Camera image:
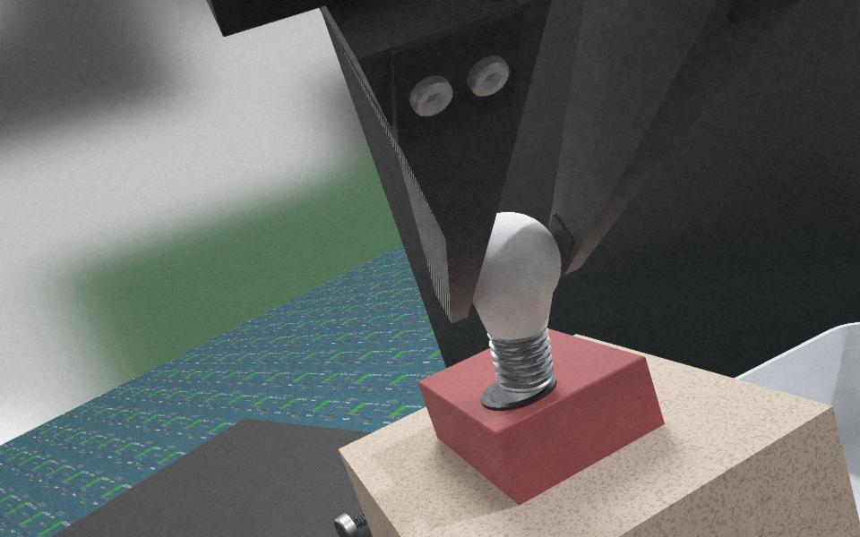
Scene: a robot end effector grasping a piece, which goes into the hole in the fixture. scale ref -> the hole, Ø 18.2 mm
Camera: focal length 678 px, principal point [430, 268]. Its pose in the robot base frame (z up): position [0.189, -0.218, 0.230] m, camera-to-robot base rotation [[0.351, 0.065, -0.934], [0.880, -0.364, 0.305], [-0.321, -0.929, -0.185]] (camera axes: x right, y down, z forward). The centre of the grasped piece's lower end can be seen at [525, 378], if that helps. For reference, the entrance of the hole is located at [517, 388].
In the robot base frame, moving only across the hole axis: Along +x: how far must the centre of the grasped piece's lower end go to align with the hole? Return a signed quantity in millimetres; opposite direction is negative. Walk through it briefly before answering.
Move right ≈ -2.9 mm, along [0.38, 0.92, 0.00]
Move to the far side ≈ 4.3 mm, along [-0.92, 0.38, 0.00]
x: -2.9 × 0.38 + 4.3 × -0.92 = -5.1 mm
=> -5.1
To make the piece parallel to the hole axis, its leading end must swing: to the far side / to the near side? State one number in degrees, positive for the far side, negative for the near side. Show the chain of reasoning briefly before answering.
If it were straight, the piece would be seen about 68° from end-on
It's seen about 60° from end-on
Its tail end leans 68 - 60 = 8° to the near side, so its leading end points to the far side
=> -8
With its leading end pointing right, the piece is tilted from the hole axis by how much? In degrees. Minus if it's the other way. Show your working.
Leading end at [525, 378]
30 mm back along its center line: [510, 282]
If it were straight, that would be at [493, 281]
The difference has a component of 15.9 px right
At about 3.68 px/mm, that's 15.9 / 3.68 = 4.3 mm
Its tail end leans asin(4.3 / 30) = 8° that way, so its leading end points left
=> -8
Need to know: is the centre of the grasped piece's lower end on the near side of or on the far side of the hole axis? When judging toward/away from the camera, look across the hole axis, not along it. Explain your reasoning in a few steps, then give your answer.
Leading end at [525, 378], hole at [517, 388]
Gap along the axis ≈ 3.8 mm
Pushed straight in, it lands at [529, 390]
Its miss has a component of 5.9 px to the near side
Scale that way ≈ 1.36 px/mm
Offset = 5.9 / 1.36 = 4.3 mm
=> near side
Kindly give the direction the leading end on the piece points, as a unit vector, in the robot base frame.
[-0.19, -0.08, -0.98]
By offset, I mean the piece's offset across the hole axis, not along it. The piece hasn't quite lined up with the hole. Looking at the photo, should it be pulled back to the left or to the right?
It should be pulled back to the left.
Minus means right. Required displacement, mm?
2.9 mm
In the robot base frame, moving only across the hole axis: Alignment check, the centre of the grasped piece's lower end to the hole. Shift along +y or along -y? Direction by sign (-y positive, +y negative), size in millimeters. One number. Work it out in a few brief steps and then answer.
Move right ≈ -2.9 mm, along [0.38, 0.92, 0.00]
Move to the far side ≈ 4.3 mm, along [-0.92, 0.38, 0.00]
y: -2.9 × 0.92 + 4.3 × 0.38 = -1.0 mm
=> +1.0
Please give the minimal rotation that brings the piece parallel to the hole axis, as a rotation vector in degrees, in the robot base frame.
[5, -11, 0]
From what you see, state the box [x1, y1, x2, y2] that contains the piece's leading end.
[498, 365, 552, 393]
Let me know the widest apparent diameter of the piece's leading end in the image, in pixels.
54 px
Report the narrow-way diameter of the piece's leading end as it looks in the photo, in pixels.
27 px
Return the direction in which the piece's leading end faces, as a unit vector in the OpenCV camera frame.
[0.18, 0.93, 0.33]
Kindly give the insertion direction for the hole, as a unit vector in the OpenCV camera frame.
[0.32, 0.93, 0.19]
